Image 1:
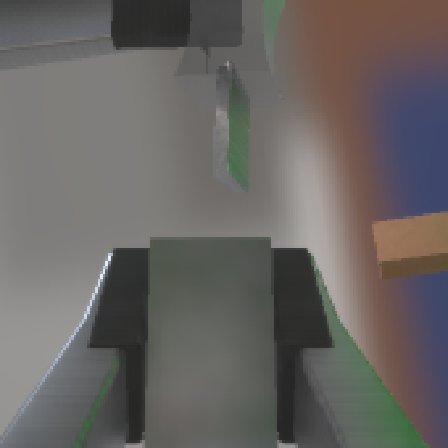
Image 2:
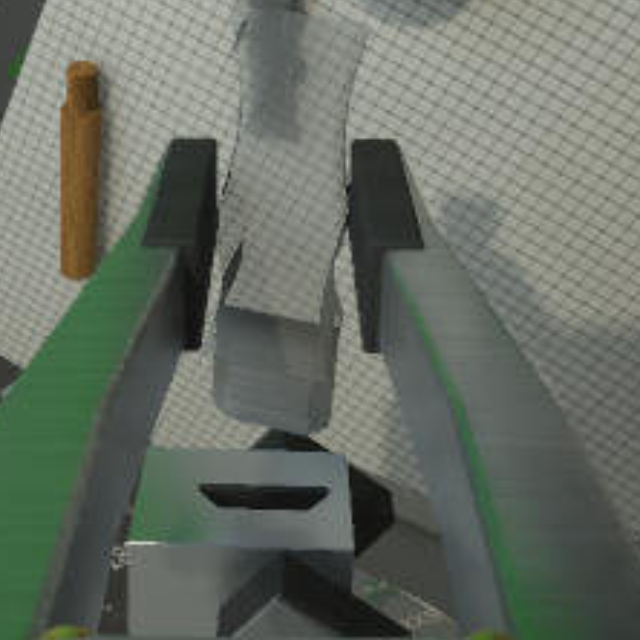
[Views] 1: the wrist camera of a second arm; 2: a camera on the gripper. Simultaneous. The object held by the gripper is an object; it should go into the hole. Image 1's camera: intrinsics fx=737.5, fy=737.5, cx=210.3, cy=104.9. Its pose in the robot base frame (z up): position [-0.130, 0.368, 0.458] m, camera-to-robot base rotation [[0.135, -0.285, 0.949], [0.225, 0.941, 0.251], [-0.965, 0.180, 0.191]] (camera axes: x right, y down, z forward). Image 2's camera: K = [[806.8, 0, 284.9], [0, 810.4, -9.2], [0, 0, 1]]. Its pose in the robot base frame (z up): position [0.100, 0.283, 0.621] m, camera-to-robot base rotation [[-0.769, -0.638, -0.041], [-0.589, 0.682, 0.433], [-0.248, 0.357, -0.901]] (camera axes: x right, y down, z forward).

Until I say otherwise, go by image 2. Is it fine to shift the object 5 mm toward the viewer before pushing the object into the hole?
No. Tilt the object's rear end 2° to the left, pivoting on its tip. Turn it 12° anticlockwise, as seen from its rear end. Then make that move, and slide it straight in.
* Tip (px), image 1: (230, 183)
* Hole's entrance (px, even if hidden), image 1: (208, 251)
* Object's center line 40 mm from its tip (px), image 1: (234, 30)
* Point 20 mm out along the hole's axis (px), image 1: (208, 168)
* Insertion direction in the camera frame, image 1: [0.00, 0.94, -0.34]
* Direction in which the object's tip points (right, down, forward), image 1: [-0.03, 0.95, -0.31]
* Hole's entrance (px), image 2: (263, 497)
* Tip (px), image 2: (267, 420)
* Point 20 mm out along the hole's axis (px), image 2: (266, 425)
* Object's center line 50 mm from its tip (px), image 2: (284, 223)
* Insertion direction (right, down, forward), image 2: [-0.04, 0.96, 0.28]
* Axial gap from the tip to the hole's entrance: 16 mm
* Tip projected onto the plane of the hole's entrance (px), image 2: (265, 477)
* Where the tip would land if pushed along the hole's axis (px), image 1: (231, 251)
